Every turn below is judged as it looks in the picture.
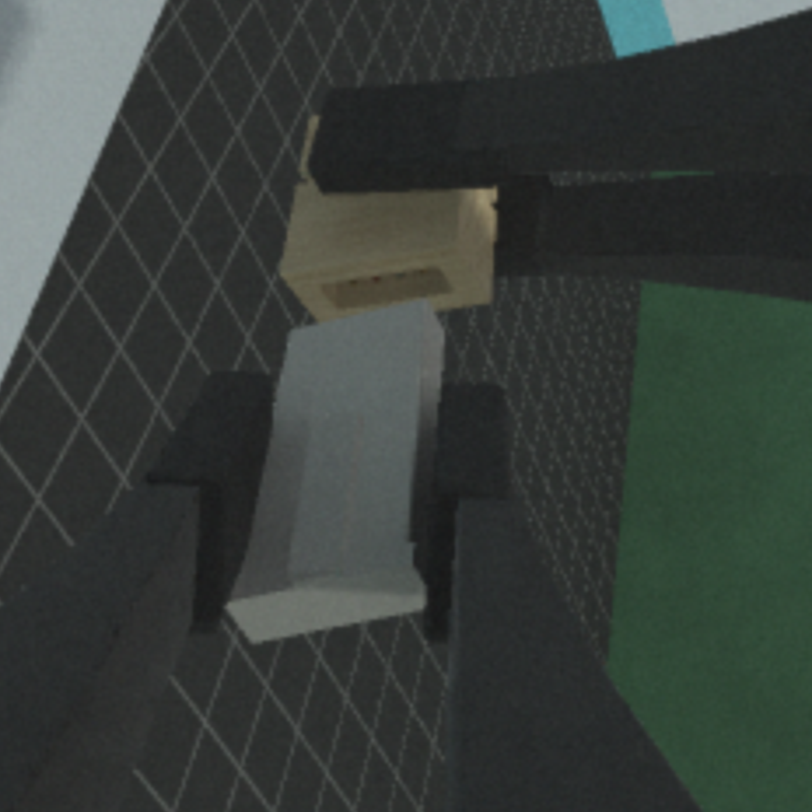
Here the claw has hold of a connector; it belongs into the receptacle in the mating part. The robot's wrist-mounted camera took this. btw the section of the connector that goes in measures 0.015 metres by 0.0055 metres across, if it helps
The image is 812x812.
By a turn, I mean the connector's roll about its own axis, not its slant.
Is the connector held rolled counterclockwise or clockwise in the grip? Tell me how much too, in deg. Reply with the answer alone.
Counterclockwise, 22°
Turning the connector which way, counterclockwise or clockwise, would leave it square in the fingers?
Clockwise
